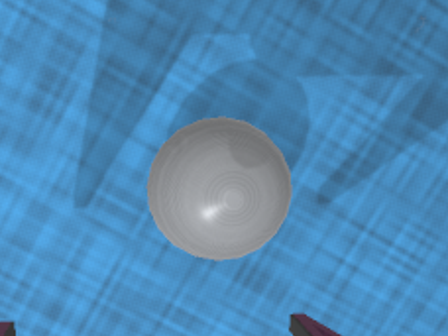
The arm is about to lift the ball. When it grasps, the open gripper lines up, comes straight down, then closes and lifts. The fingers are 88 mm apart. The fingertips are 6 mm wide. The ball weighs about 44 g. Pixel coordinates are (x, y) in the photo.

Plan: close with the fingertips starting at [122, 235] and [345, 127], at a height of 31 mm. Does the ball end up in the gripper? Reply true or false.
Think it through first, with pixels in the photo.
Way in: clear.
The fingers overlap it by 21 mm from their tips.
Width at the pads: 50 mm
Once gripped, the pads press on it about 10° from head-on.
Weight: about 44 g
Center of mass: [217, 188], 2 mm horizontally from the middle of where it's gripped
The pads can hold that.
Answer: true
